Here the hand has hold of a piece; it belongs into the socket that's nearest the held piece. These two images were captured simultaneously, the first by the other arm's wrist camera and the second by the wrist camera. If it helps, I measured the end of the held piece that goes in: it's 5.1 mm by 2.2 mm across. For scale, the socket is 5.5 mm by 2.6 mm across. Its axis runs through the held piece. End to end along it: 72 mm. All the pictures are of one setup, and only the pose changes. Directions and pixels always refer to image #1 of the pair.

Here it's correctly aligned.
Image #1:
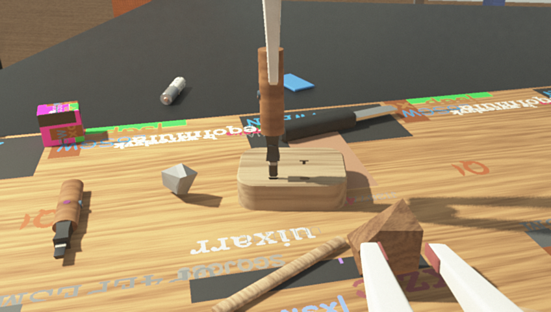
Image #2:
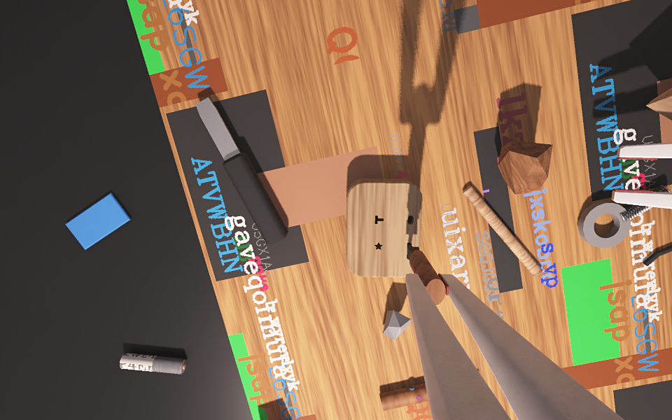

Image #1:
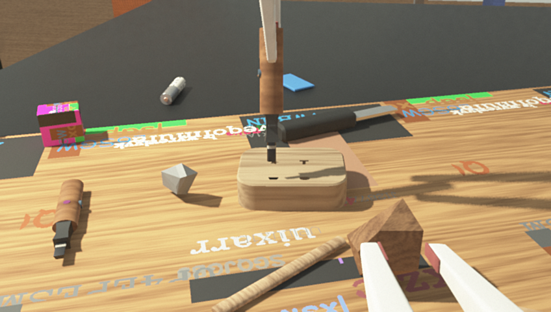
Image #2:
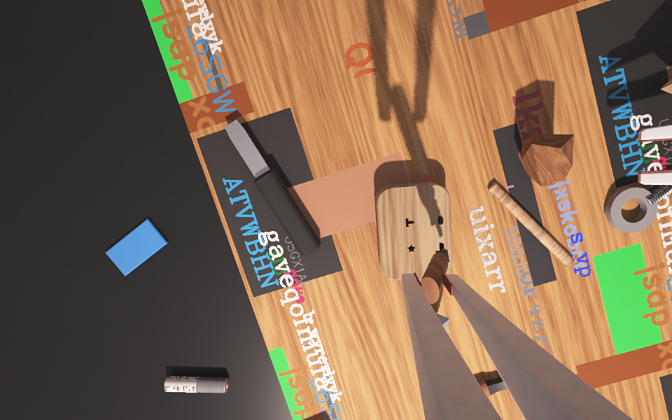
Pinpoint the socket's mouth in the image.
(273, 178)

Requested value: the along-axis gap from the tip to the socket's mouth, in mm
10.2

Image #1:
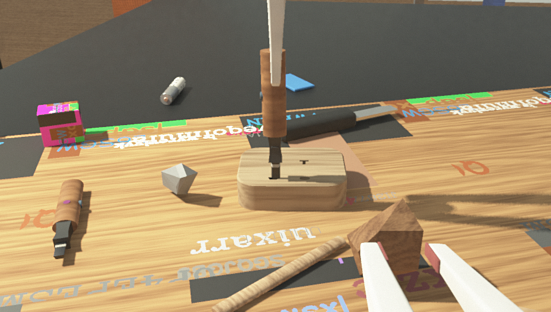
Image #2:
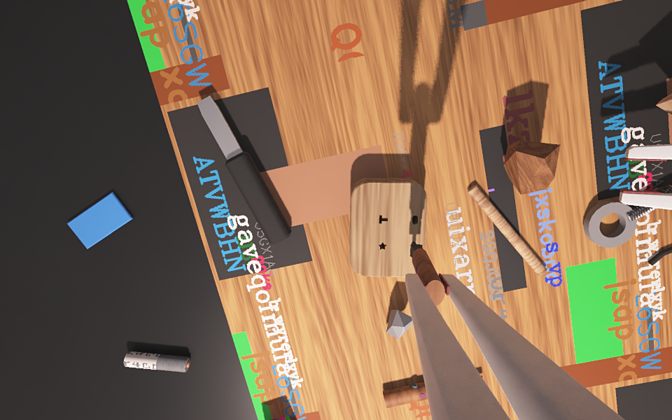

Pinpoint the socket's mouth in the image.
(273, 178)

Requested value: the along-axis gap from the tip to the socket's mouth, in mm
0.2

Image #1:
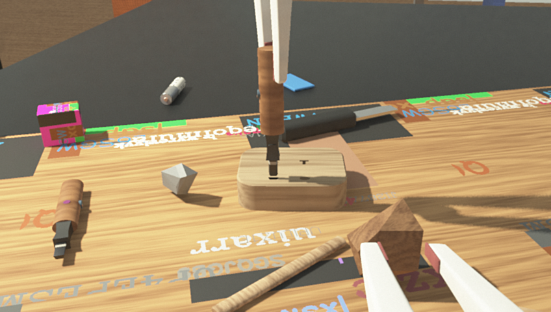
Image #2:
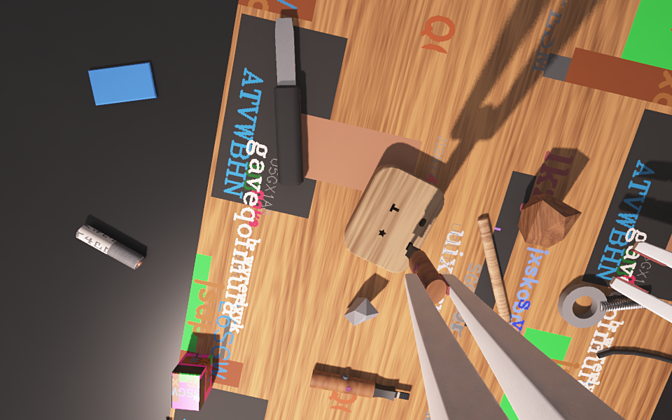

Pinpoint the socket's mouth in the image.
(273, 178)

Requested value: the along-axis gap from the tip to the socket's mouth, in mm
2.0

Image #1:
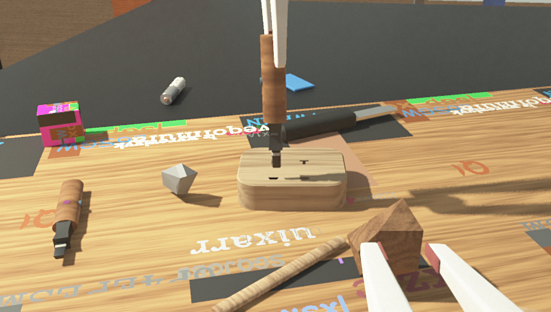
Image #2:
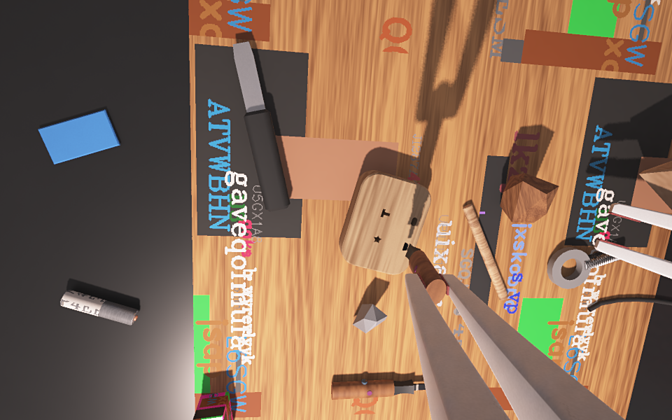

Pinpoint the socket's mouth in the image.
(273, 178)

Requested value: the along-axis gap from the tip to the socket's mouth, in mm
7.0

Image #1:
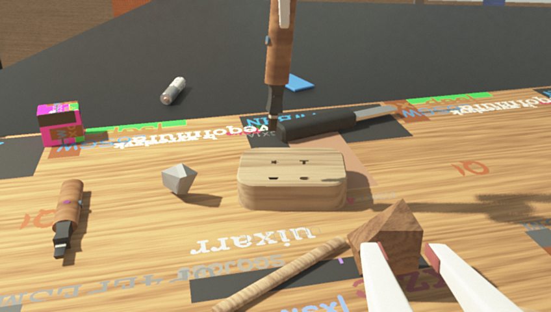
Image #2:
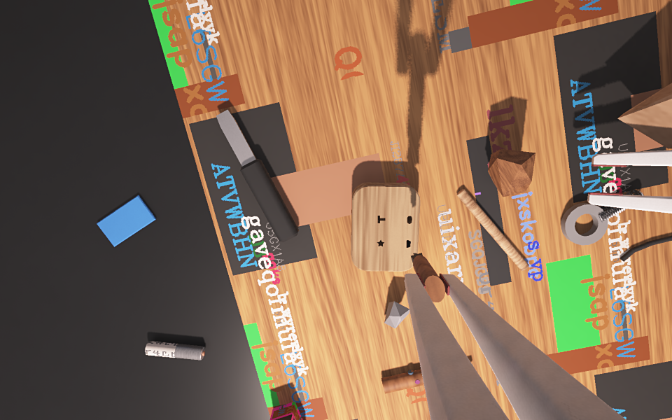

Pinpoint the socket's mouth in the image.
(273, 178)

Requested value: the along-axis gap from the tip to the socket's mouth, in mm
29.3
